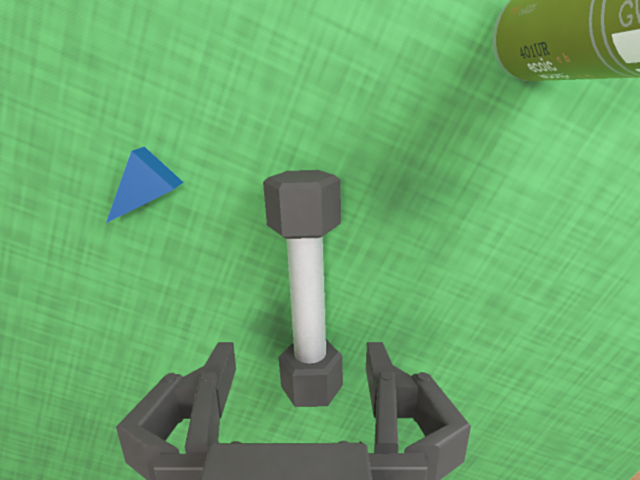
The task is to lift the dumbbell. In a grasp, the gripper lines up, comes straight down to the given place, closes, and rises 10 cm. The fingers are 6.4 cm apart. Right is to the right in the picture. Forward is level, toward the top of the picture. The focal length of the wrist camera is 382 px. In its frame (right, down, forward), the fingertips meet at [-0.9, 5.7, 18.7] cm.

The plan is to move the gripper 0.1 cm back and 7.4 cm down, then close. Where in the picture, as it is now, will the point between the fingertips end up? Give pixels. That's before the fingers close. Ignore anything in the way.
[305, 284]

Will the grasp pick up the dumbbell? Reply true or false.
false

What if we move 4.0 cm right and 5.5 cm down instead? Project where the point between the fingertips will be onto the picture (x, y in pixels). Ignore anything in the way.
[368, 298]

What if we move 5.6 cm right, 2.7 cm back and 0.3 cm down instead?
[409, 394]

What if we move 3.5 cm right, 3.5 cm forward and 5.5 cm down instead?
[362, 246]

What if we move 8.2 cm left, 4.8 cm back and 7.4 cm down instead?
[192, 343]

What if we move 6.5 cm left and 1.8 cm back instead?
[172, 385]

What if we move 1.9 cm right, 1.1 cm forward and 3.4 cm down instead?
[336, 300]
